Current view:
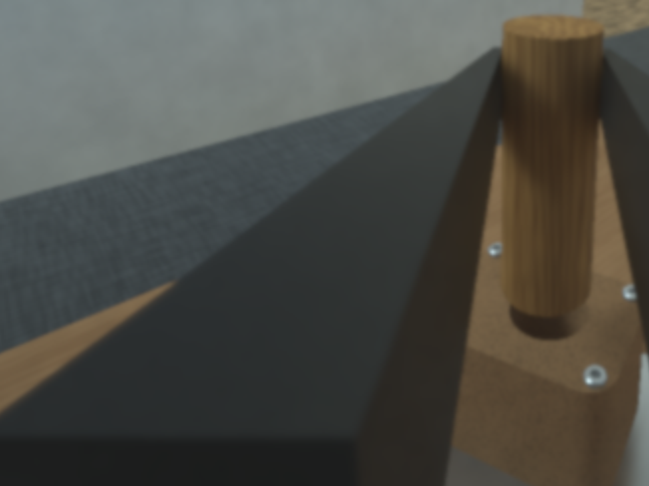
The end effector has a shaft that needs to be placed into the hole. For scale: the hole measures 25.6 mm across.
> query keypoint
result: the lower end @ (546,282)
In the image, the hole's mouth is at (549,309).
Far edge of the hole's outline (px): (549,281)

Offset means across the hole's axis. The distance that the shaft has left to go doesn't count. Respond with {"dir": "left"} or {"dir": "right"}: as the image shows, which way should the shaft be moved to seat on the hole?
{"dir": "right"}

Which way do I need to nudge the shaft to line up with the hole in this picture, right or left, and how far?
Right, 1.1 mm
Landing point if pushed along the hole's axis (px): (544,351)
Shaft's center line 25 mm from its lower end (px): (548,202)

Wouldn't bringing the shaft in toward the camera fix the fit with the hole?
No

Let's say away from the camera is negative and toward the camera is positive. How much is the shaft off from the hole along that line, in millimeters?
+16.6 mm
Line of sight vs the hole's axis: 49°
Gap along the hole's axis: 22.8 mm
